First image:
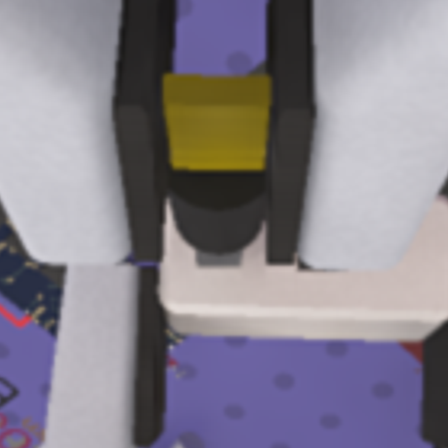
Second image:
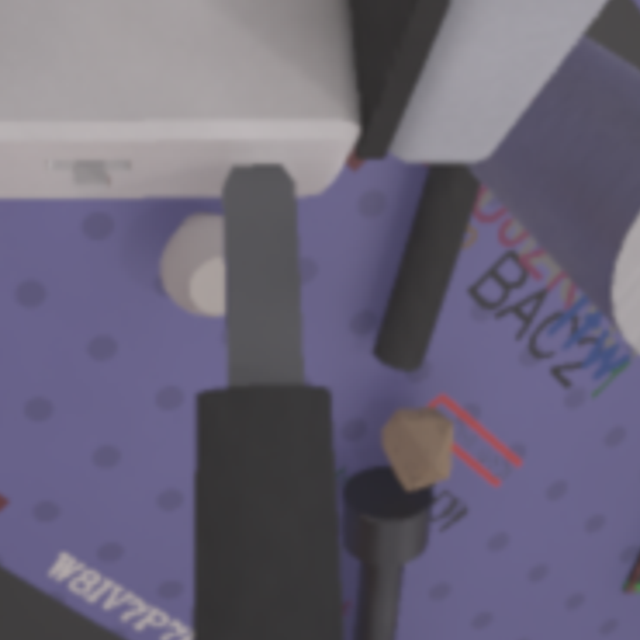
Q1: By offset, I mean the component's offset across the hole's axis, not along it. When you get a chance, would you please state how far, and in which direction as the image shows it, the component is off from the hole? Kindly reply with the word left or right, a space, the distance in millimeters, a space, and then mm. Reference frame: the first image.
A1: left 11 mm

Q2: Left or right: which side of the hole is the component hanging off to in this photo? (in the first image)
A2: left
